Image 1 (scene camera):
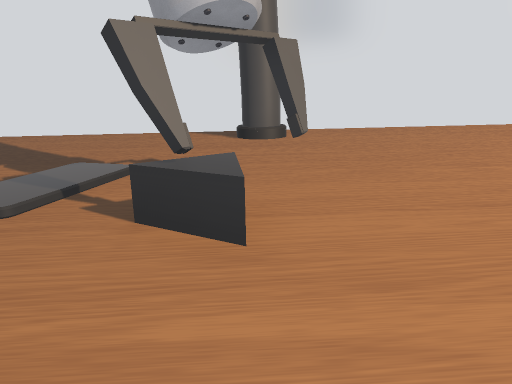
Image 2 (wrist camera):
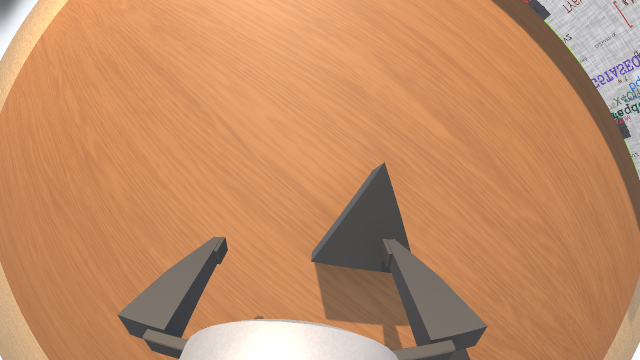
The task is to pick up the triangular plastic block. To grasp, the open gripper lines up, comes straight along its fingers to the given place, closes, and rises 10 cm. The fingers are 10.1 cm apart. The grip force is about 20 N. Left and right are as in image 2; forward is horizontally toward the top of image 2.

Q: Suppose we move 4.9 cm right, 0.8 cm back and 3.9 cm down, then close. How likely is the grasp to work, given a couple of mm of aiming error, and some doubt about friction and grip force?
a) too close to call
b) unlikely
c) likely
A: c

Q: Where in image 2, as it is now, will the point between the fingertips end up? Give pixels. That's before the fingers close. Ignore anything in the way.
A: (367, 247)
